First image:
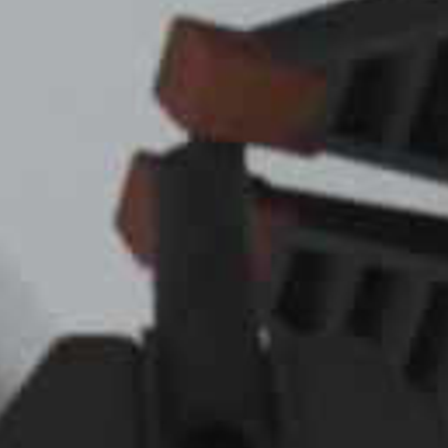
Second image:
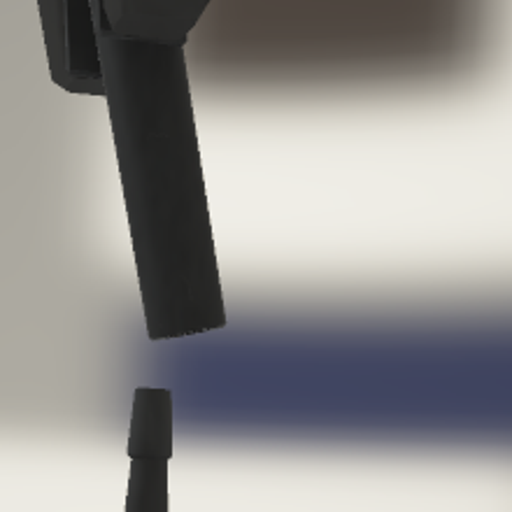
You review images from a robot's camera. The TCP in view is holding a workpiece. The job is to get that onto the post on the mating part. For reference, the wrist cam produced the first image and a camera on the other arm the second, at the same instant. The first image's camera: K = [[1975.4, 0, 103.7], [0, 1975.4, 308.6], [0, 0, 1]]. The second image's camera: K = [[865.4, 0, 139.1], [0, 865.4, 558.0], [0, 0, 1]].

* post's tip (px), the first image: (236, 218)
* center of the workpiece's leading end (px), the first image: (196, 181)
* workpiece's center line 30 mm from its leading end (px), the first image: (211, 388)
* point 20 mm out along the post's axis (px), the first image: (252, 289)
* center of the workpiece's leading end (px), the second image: (188, 334)
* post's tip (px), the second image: (153, 389)
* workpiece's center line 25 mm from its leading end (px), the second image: (144, 71)
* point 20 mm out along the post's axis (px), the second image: (164, 174)
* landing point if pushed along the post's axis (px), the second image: (184, 395)
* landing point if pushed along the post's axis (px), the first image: (193, 162)
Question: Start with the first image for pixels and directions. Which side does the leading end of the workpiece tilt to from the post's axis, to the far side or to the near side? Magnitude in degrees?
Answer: near side, 14°
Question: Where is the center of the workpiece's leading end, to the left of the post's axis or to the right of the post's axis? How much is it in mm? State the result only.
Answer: left, 2.7 mm
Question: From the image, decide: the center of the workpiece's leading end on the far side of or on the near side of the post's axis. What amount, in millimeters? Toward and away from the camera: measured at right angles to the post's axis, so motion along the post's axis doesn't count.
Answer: near side, 5.8 mm
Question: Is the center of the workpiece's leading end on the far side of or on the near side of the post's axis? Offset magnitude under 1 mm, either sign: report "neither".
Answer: near side
